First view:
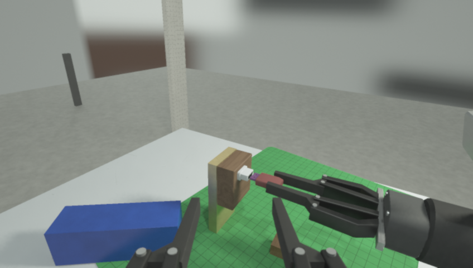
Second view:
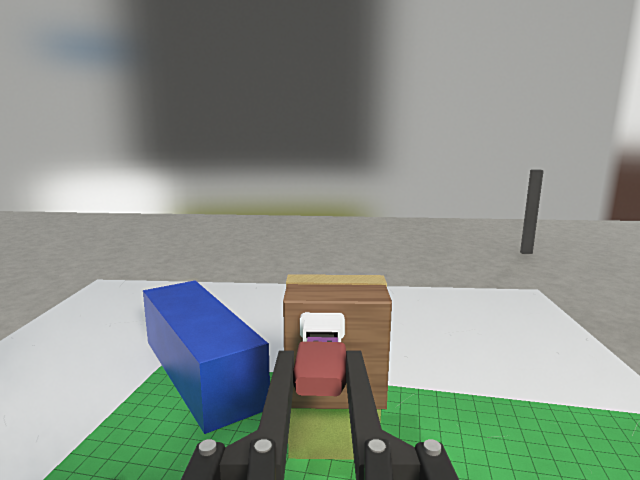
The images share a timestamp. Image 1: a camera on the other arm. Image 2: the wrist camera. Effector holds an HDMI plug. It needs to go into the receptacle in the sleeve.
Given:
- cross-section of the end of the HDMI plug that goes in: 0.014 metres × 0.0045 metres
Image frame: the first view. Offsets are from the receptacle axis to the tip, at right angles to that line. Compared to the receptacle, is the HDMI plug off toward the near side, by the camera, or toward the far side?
Toward the far side, 1.1 mm.
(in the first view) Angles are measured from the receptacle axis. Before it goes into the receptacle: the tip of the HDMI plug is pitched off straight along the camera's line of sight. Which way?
Away from the lens
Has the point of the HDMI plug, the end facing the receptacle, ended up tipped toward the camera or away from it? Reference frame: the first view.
Away from it
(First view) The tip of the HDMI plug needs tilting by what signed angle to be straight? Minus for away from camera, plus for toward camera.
+3°
